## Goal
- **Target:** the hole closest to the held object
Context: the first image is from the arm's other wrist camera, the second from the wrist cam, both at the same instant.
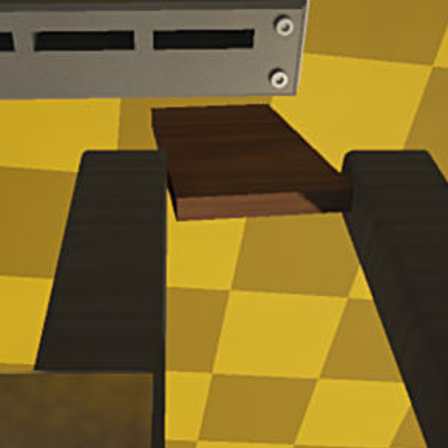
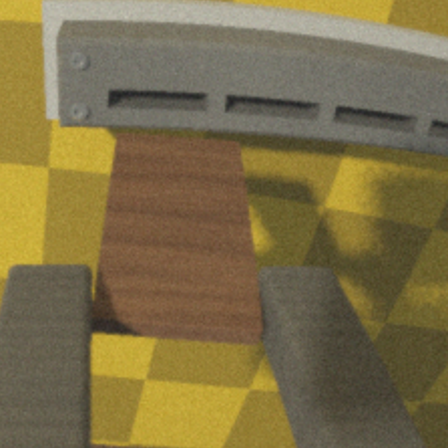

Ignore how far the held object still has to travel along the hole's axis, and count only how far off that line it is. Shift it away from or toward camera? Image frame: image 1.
Toward
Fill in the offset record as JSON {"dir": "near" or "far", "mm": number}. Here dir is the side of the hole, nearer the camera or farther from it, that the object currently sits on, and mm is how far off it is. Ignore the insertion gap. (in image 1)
{"dir": "far", "mm": 4}
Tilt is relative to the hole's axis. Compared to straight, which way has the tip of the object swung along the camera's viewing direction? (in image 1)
Away from the camera
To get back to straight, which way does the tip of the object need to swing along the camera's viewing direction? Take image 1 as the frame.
Toward the camera
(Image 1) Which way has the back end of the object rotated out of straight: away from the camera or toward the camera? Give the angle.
Toward the camera, 8°
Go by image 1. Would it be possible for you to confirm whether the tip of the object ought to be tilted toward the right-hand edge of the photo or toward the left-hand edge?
It ought to be tilted toward the right-hand edge.
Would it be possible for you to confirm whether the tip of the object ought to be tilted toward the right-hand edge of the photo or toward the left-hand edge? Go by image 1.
It ought to be tilted toward the right-hand edge.
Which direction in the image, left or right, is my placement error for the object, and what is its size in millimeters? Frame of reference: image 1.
Left, 2 mm
